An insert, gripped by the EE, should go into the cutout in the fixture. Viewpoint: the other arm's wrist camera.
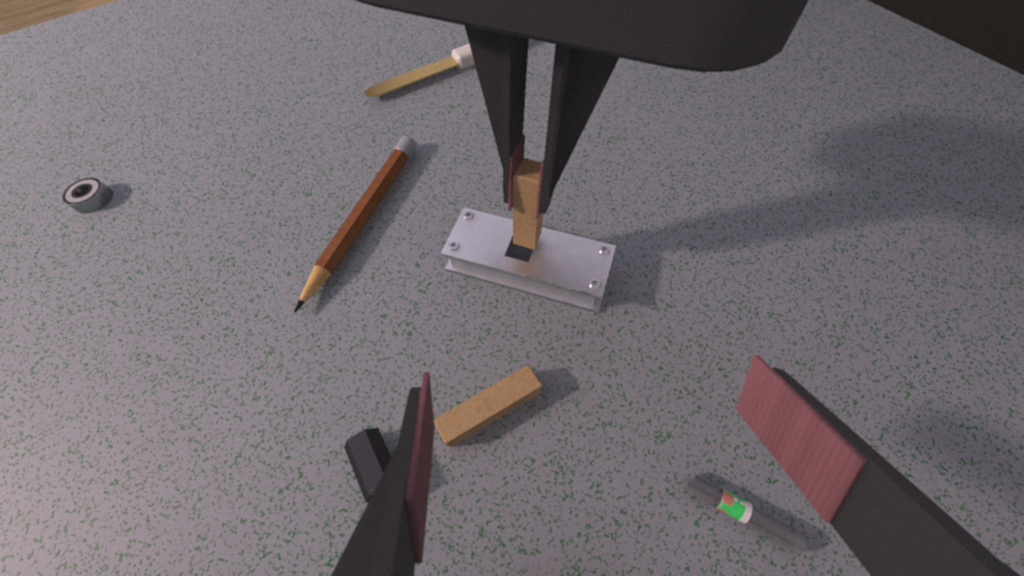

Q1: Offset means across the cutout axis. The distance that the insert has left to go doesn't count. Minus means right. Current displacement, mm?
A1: -4 mm

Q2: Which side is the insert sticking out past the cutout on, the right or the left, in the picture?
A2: right

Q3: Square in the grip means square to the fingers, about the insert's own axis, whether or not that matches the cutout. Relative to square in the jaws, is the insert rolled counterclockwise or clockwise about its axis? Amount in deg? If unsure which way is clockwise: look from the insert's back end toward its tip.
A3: 0 degrees

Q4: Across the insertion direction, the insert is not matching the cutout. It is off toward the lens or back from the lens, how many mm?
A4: Back from the lens, 4 mm.

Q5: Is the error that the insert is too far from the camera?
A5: Yes

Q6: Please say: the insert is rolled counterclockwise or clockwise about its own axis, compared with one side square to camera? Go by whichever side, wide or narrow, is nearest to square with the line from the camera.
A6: clockwise
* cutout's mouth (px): (520, 248)
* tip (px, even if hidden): (527, 238)
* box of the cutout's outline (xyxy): [504, 235, 536, 262]
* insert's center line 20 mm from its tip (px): (528, 213)
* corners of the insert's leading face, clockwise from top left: (521, 228), (539, 233), (533, 249), (514, 243)
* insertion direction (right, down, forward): [0.02, 0.49, 0.87]
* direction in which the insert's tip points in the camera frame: [-0.01, 0.49, 0.87]
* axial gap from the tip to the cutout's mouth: 3 mm
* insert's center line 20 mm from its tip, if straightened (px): (527, 213)
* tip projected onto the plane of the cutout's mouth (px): (527, 241)
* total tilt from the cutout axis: 2 degrees
